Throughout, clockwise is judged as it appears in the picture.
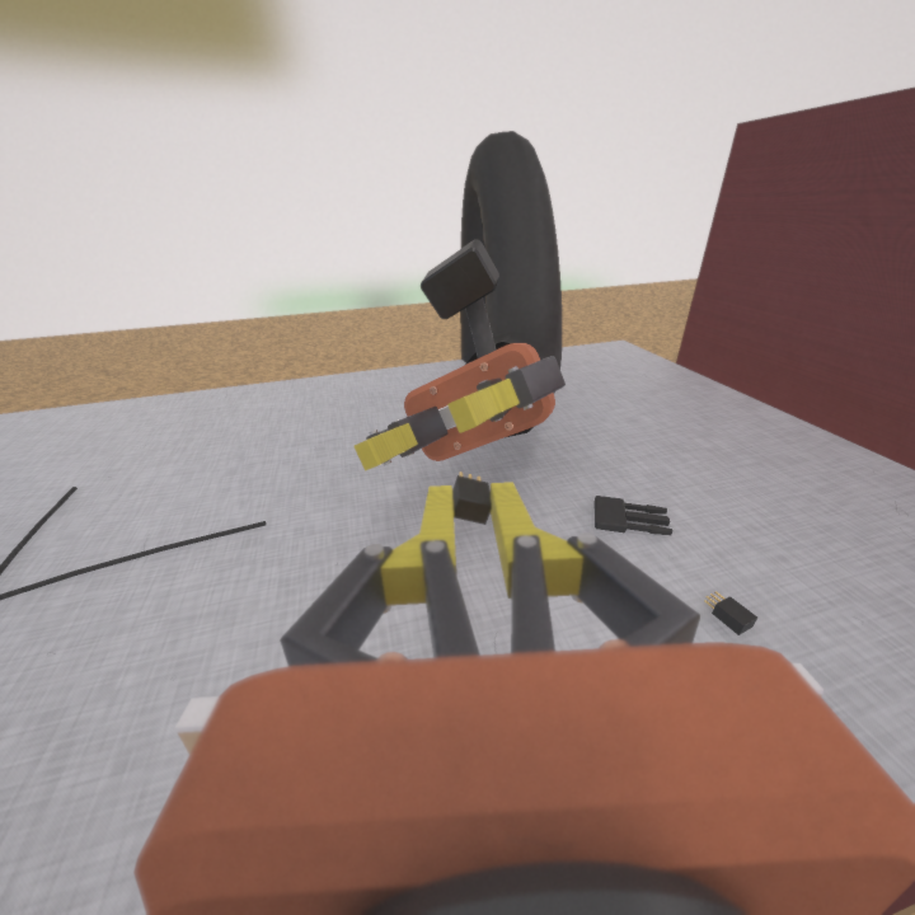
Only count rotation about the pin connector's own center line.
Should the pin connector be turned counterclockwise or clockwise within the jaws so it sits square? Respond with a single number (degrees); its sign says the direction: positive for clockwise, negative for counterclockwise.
-18.4
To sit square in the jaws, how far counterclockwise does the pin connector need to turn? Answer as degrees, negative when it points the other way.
+18.4
